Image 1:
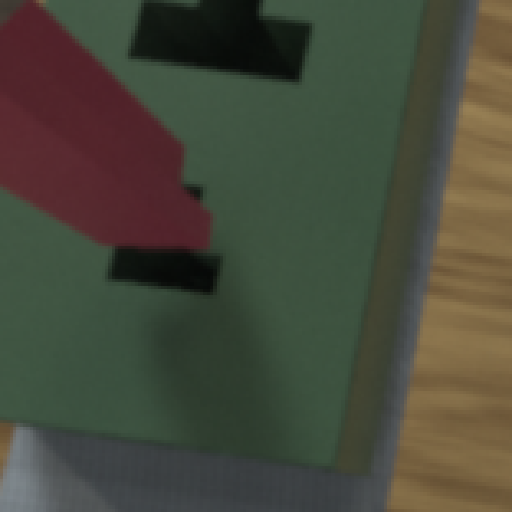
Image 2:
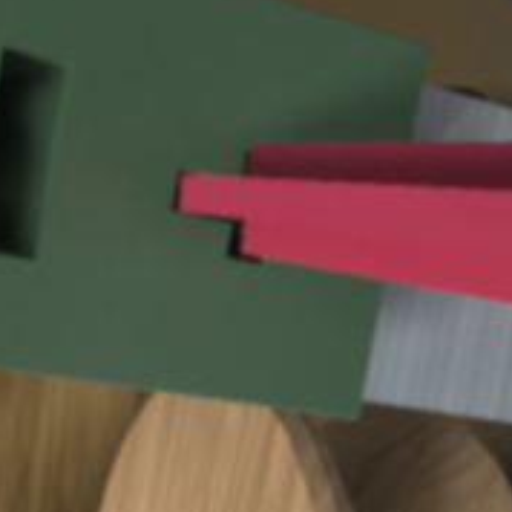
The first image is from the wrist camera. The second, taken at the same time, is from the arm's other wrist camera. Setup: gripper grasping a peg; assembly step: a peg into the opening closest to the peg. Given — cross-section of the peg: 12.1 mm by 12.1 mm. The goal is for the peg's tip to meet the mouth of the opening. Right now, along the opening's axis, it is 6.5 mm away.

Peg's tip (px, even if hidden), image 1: (164, 197)
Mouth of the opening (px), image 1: (172, 235)
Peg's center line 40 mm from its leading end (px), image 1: (26, 87)
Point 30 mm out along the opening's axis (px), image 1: (82, 169)
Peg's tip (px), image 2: (227, 196)
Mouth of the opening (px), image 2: (225, 200)
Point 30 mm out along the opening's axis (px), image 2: (374, 217)
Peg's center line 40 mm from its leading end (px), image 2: (470, 218)
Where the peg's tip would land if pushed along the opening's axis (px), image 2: (202, 194)
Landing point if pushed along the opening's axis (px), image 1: (180, 210)
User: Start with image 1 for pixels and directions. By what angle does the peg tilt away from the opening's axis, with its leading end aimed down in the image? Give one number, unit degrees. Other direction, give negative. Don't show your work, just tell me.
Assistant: -1
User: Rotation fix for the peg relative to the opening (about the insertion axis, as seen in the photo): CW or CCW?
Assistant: CW
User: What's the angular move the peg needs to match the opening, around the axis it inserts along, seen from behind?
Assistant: 7 degrees clockwise
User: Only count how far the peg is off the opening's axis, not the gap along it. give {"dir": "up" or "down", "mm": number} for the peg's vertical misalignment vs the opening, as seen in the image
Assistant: {"dir": "up", "mm": 3.1}
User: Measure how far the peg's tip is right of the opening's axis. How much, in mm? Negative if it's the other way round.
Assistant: 0.5
